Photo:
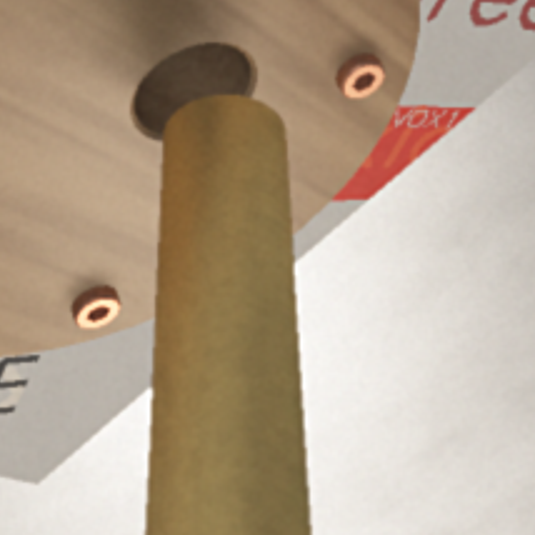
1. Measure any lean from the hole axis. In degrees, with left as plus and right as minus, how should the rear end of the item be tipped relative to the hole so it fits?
-19°

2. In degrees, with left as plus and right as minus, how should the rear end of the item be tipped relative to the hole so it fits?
-19°

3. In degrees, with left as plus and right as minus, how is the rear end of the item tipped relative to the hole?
+19°

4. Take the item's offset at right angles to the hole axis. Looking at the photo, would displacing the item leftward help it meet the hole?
Yes

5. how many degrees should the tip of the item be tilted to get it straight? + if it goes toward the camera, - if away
+6°
